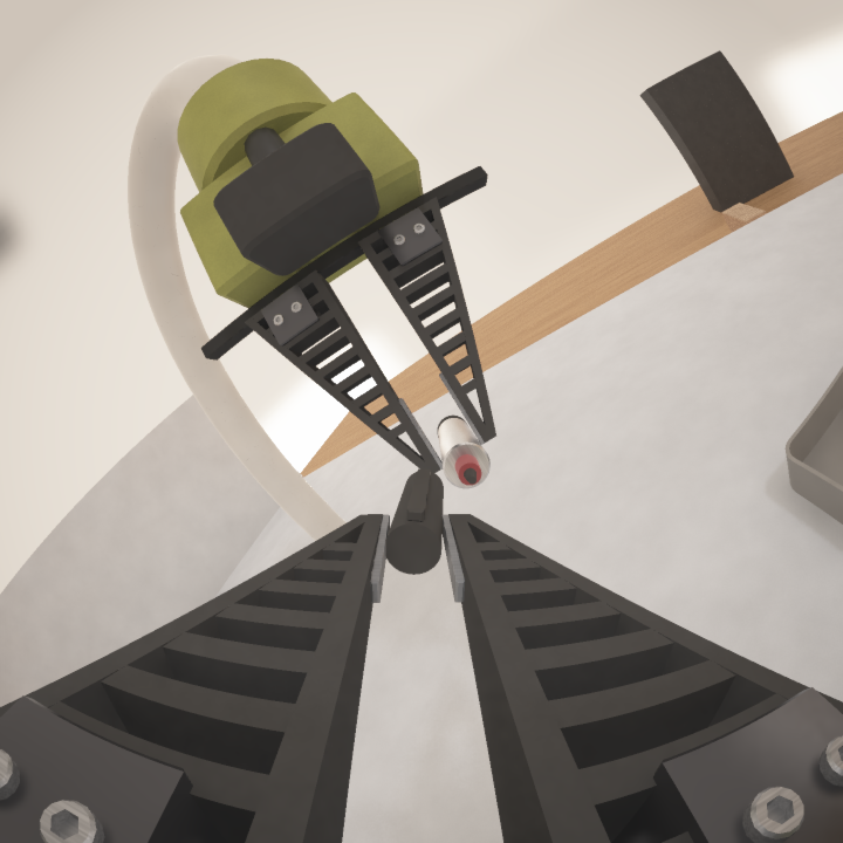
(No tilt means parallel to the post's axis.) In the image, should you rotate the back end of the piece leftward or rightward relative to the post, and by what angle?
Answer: Rightward, 2.6°
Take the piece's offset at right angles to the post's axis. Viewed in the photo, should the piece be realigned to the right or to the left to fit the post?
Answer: Right
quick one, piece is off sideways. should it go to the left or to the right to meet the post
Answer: to the right
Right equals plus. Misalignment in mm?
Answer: -13.3 mm
